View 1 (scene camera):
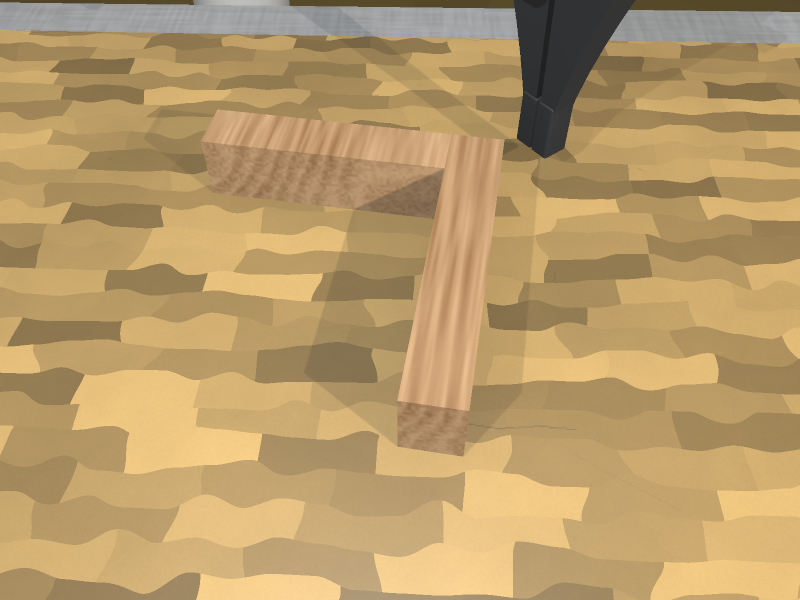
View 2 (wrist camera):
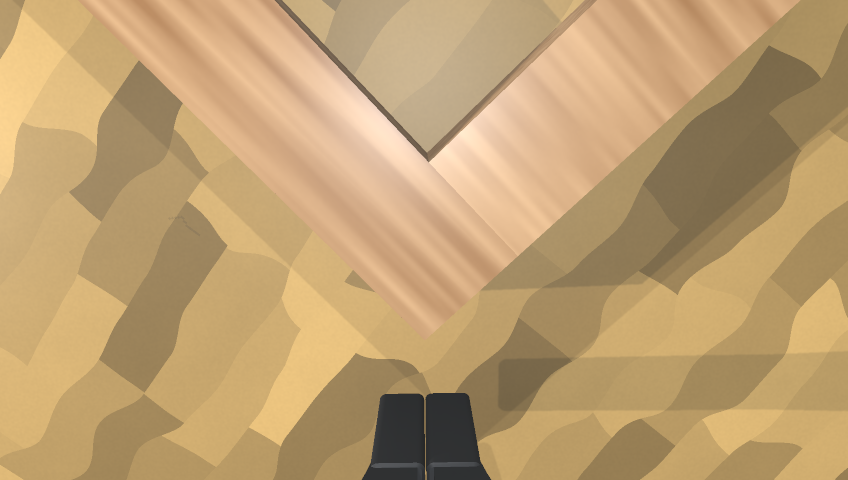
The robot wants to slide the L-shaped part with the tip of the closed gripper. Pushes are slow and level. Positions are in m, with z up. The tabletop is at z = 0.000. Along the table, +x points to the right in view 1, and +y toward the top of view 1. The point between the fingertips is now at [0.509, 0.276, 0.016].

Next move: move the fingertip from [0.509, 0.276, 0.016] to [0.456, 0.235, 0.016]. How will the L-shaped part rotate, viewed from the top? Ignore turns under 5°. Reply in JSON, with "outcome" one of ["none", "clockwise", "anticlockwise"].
{"outcome": "none"}
